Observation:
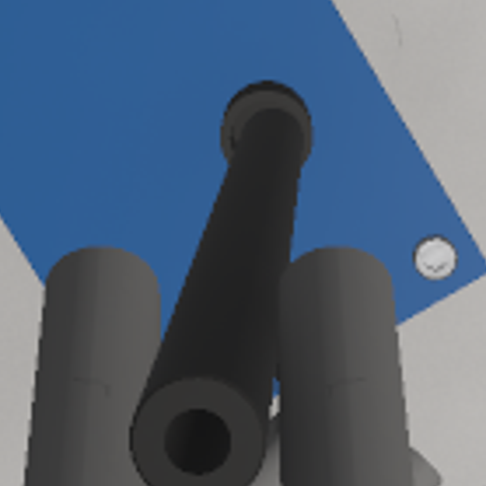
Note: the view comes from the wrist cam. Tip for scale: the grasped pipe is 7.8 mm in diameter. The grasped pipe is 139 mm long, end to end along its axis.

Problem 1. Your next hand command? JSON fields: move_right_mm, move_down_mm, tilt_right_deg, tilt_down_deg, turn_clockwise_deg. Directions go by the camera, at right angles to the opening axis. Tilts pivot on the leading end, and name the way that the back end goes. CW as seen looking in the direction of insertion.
{"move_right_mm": -0.7, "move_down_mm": 0.1, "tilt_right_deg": 2, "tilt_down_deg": 0, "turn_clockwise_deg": 0}
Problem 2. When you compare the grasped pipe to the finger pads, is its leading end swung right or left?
right
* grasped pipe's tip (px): (272, 139)
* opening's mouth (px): (266, 137)
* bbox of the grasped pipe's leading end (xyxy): [240, 108, 304, 171]
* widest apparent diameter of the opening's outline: 73 px
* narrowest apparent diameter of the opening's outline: 72 px
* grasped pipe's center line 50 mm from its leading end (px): (257, 201)
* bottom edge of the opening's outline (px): (266, 173)
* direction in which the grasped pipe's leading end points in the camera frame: [0.06, -0.14, 0.99]
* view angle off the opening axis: 7°
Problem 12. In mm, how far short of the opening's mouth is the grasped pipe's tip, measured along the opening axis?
Unclear when looking along the axis: roughly 0 to 24 mm. A side view would help.
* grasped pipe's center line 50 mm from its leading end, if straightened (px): (272, 201)
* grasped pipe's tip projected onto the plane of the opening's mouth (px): (272, 136)
